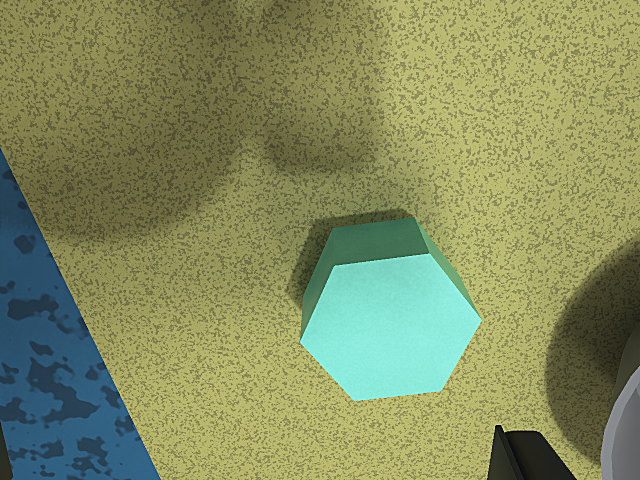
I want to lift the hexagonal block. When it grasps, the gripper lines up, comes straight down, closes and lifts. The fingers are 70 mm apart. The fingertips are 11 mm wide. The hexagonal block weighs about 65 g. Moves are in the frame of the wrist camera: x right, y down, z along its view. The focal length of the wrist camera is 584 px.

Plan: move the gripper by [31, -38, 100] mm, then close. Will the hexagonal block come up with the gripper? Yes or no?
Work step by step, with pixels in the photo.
Open fingertips: [275, 214] and [496, 218]
Their height above the table: 21 mm
Way in: clear.
Between the pads: nothing. They close 2 mm to the side of it.
Answer: No

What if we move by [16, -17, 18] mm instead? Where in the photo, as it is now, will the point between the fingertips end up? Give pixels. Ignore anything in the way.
[352, 316]

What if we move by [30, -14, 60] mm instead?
[401, 308]
